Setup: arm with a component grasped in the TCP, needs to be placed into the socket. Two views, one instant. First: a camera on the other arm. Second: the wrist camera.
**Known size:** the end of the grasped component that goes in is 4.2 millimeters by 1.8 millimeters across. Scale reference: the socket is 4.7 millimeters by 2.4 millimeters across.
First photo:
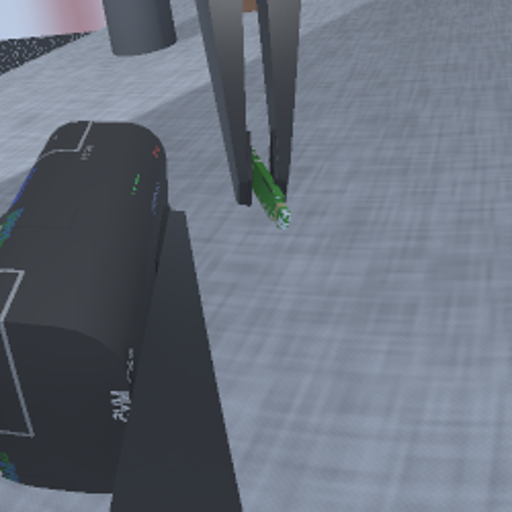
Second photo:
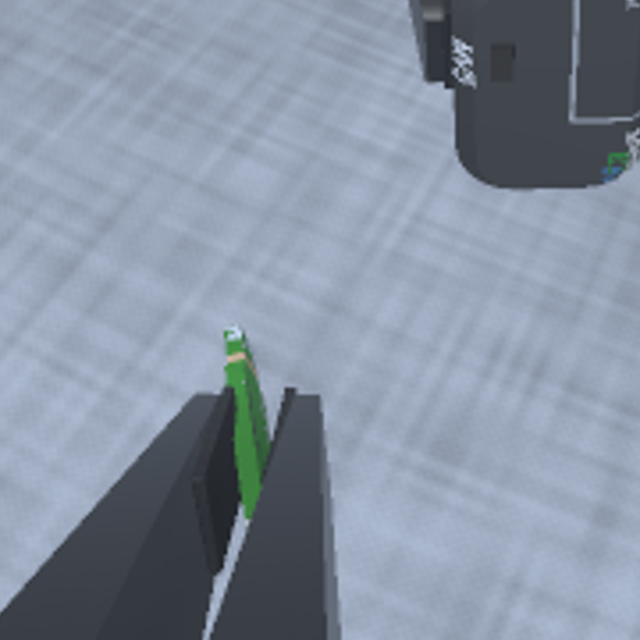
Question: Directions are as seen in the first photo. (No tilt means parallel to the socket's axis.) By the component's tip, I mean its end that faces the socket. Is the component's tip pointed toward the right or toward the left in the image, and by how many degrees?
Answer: Toward the right, 13.2°

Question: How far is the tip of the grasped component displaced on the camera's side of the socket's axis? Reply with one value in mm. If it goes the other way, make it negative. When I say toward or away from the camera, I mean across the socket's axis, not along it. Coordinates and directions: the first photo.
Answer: -20.9

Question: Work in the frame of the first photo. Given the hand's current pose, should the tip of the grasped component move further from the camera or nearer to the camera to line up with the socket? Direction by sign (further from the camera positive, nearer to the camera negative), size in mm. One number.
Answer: -20.9
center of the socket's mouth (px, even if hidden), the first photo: (139, 173)
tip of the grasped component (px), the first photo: (285, 222)
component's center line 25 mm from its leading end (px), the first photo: (254, 170)
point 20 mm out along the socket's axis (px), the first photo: (151, 126)
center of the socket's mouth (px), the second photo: (502, 63)
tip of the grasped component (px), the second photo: (238, 336)
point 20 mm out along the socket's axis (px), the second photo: (510, 203)
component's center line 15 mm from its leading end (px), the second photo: (255, 456)
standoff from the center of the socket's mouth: 17.2 mm
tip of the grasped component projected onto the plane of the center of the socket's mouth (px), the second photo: (258, 218)
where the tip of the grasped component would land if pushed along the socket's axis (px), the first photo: (293, 271)
